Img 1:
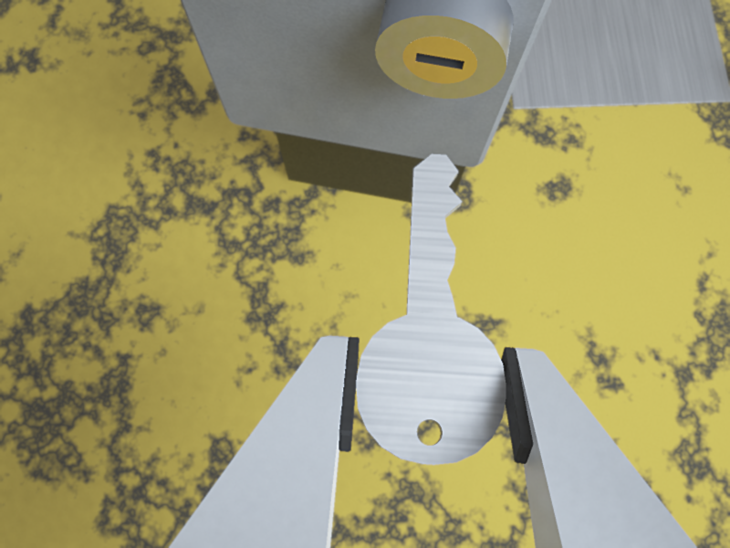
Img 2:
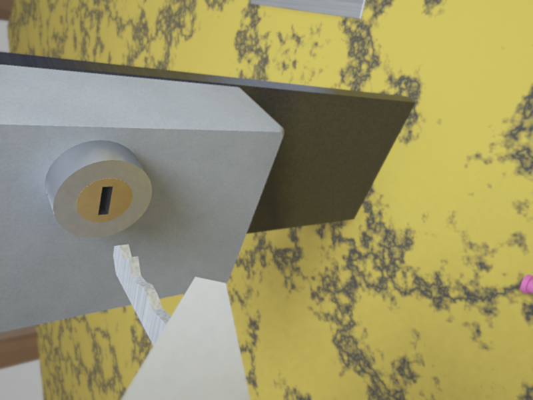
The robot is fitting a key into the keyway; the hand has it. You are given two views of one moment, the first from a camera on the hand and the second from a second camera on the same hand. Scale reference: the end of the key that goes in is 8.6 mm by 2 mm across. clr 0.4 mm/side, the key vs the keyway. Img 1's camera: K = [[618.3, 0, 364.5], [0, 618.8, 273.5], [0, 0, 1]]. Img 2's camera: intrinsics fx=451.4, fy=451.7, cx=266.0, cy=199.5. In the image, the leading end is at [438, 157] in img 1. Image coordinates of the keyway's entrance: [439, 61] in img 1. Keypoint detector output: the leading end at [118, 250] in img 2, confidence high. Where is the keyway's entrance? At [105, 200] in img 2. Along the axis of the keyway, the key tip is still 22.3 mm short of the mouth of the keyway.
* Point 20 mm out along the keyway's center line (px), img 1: [422, 152]
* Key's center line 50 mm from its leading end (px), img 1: [428, 447]
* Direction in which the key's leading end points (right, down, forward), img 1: [0.06, -0.96, 0.28]
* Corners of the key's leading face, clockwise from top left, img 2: [114, 246], [123, 245], [121, 254], [113, 255]
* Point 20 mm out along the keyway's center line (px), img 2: [129, 250]
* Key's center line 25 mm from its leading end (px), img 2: [160, 324]
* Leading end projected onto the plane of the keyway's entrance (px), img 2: [91, 192]
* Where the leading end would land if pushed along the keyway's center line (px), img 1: [457, 51]
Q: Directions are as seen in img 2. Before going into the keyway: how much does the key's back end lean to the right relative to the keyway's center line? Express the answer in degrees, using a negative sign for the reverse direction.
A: 3
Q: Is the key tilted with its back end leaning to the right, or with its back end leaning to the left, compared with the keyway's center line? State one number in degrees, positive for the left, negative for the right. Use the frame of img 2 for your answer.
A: -3
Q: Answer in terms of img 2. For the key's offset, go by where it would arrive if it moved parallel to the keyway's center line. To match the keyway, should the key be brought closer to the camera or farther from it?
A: Farther
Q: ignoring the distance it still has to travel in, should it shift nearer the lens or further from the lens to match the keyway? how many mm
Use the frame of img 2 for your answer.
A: further from the lens, 4 mm
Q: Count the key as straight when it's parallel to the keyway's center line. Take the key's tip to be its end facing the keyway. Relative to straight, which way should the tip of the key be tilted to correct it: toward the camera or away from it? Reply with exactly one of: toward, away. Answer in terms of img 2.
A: toward
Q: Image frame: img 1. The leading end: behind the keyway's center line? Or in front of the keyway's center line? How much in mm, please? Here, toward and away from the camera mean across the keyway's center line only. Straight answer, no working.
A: In front, 4 mm
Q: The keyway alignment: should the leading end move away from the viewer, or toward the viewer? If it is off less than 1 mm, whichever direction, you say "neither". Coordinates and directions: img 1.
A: Away
